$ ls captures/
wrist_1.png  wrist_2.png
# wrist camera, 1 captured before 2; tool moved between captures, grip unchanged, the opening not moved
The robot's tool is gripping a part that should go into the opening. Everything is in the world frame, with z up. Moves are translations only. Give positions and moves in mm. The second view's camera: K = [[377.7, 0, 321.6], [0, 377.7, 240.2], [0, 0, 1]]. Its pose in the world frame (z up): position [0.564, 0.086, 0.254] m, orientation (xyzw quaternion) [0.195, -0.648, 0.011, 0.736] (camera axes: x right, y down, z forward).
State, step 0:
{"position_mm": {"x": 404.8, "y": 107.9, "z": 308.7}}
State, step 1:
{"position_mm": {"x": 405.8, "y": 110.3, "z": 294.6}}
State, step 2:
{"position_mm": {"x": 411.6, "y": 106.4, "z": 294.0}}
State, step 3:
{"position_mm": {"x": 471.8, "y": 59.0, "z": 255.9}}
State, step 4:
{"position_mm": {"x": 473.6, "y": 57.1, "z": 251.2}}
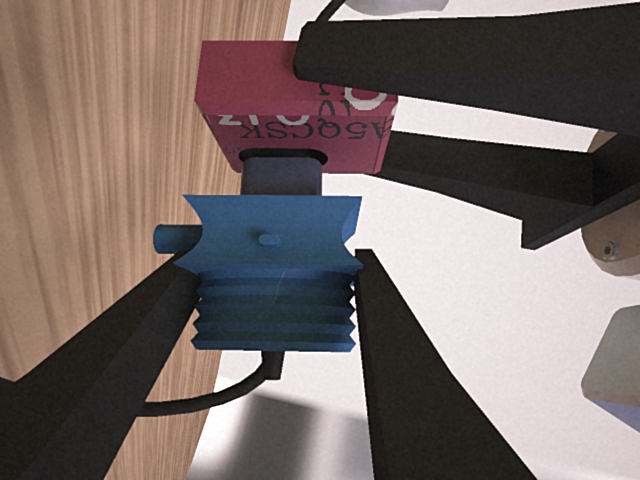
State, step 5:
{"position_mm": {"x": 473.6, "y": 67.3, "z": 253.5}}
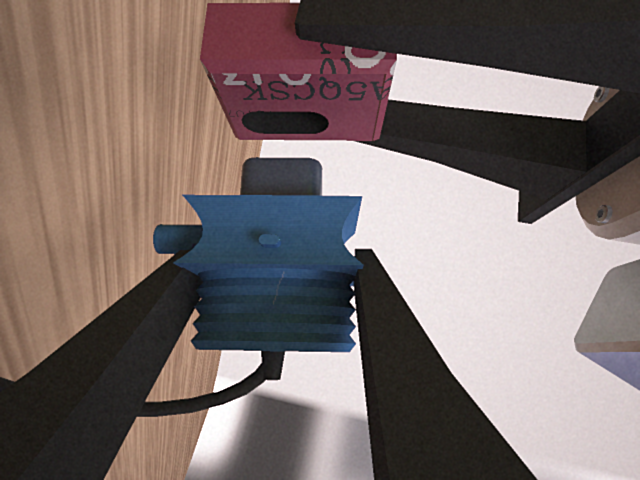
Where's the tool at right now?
{"x": 473.6, "y": 67.3, "z": 253.5}

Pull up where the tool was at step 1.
{"x": 405.8, "y": 110.3, "z": 294.6}

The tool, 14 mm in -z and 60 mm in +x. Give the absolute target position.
{"x": 533.6, "y": 67.3, "z": 239.5}
